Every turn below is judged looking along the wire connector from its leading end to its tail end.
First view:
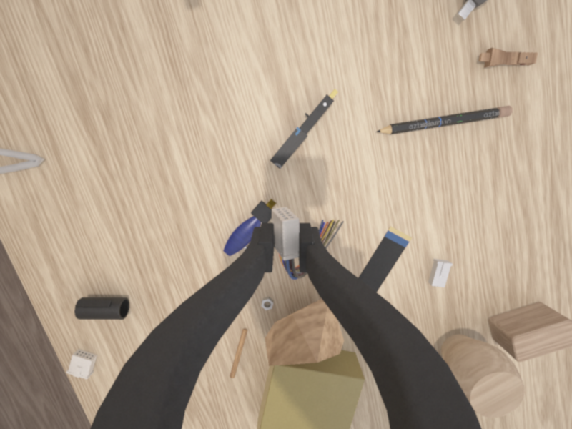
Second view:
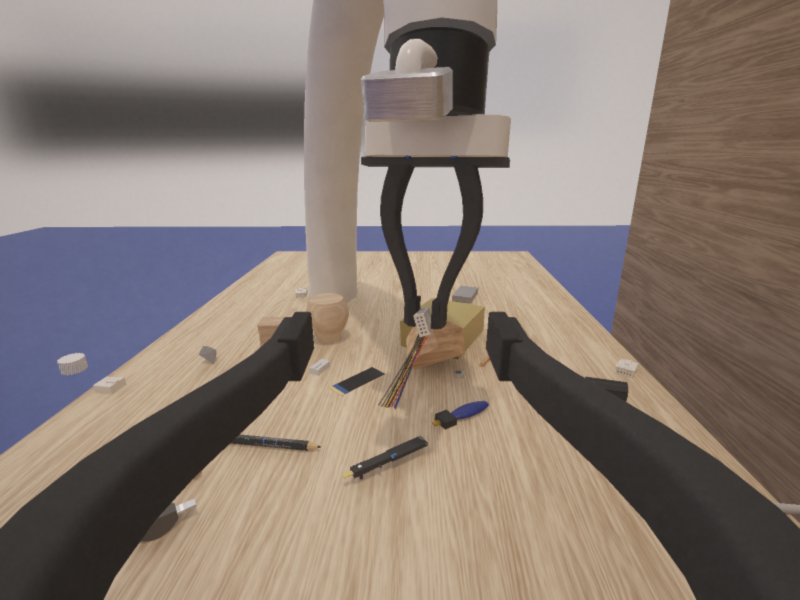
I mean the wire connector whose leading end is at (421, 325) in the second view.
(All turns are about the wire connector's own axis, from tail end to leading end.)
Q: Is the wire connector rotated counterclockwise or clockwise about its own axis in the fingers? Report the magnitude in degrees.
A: 20° counterclockwise
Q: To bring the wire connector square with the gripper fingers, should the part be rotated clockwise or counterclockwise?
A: clockwise
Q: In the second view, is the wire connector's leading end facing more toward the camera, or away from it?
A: toward
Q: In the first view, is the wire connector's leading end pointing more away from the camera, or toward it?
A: toward
